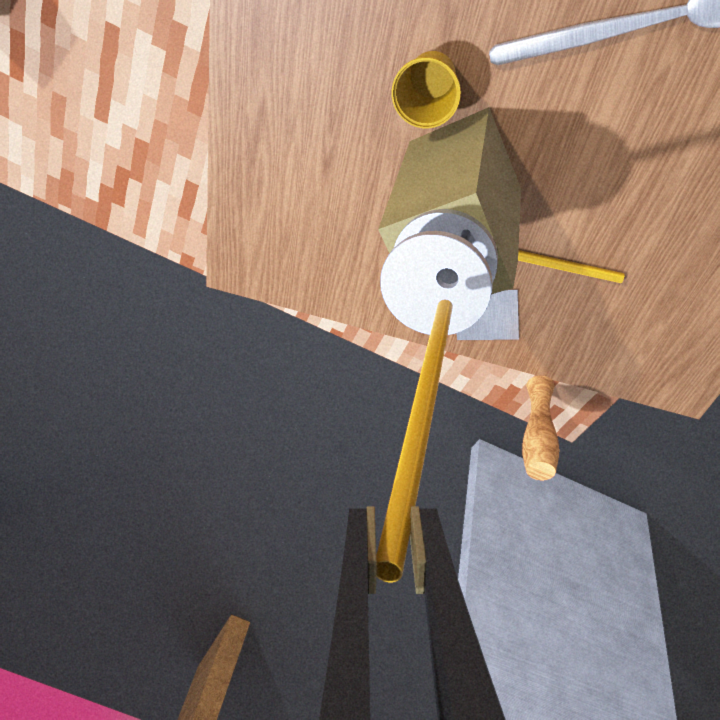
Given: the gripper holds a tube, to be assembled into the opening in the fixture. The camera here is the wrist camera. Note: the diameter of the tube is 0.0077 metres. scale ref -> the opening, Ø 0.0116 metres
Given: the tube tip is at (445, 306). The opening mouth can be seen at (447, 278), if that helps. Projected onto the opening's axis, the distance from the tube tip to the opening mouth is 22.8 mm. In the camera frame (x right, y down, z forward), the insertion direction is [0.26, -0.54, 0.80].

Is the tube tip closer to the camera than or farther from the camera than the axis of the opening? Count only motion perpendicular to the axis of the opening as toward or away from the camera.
farther

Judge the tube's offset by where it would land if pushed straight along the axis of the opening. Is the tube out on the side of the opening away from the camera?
Yes

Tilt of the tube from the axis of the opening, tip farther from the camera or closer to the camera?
farther

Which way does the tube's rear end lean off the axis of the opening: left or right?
right
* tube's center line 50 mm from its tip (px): (434, 354)
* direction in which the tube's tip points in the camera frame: [0.20, -0.47, 0.86]
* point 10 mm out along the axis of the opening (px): (444, 287)
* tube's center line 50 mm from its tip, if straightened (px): (426, 363)
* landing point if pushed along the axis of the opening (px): (452, 285)
